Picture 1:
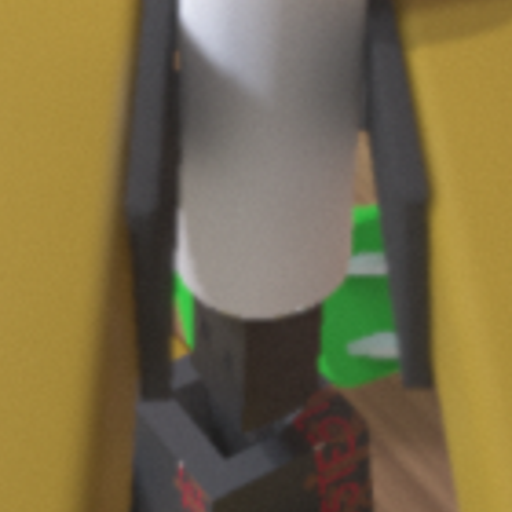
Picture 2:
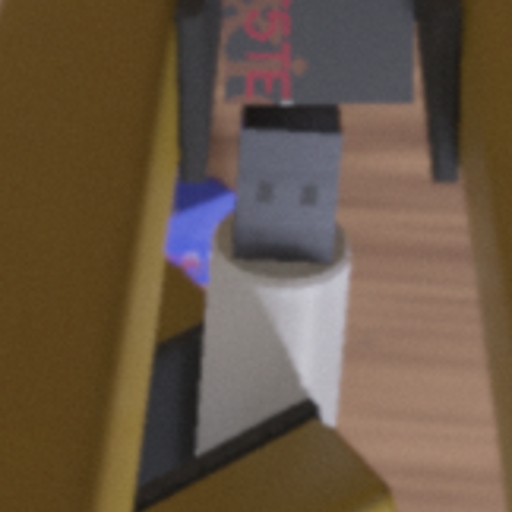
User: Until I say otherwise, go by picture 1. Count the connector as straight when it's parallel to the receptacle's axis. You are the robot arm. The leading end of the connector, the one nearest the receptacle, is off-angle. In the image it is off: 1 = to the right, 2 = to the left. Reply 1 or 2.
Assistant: 2

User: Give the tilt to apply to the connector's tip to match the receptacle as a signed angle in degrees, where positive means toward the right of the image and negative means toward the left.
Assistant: +6.3°

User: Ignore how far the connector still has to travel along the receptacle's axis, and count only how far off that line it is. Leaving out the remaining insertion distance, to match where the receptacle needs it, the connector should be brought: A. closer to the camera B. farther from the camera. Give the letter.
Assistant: B

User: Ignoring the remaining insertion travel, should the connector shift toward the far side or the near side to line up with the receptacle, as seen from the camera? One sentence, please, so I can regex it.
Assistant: It should shift toward the far side.

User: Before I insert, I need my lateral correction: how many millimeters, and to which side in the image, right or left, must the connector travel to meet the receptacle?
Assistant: 1 mm, left

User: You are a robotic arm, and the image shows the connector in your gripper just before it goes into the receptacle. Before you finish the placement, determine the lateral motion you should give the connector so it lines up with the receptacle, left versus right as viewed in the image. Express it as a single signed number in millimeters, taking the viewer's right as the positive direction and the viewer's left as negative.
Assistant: -1 mm

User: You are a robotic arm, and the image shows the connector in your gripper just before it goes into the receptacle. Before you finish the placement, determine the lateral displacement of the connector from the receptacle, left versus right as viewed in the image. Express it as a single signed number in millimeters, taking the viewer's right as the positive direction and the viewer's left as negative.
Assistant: +1 mm

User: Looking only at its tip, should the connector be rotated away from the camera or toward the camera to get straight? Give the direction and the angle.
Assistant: Toward the camera, 1.7°

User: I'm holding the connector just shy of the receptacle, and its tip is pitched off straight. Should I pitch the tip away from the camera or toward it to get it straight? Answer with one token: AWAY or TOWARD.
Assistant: TOWARD
